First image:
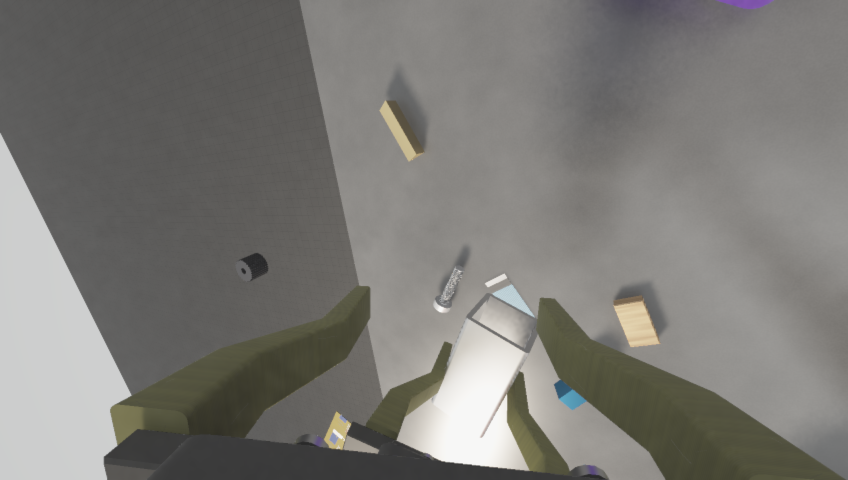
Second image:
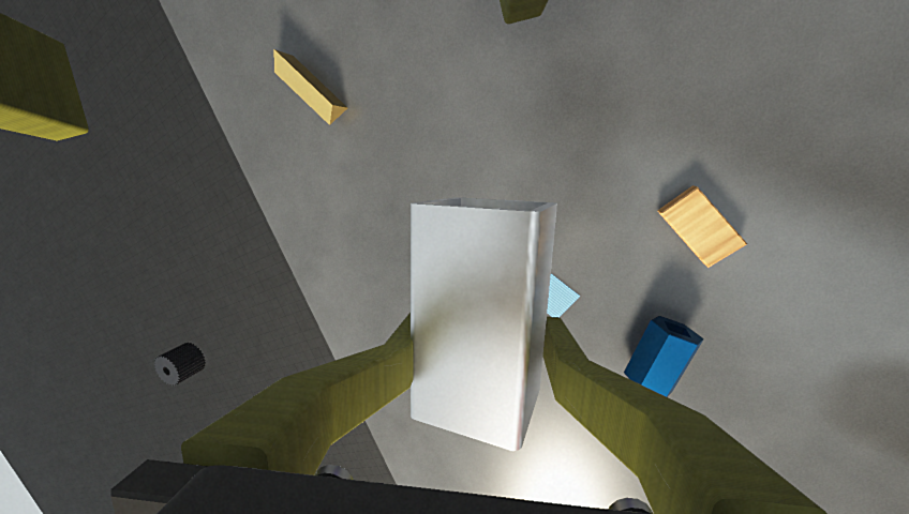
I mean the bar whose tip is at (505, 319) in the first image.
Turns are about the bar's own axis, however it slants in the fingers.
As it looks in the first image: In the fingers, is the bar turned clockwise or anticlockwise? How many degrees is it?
17° clockwise

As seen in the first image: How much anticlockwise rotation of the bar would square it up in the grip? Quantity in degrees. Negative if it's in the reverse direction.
17

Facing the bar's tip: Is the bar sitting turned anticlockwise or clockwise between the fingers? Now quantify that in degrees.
17° clockwise
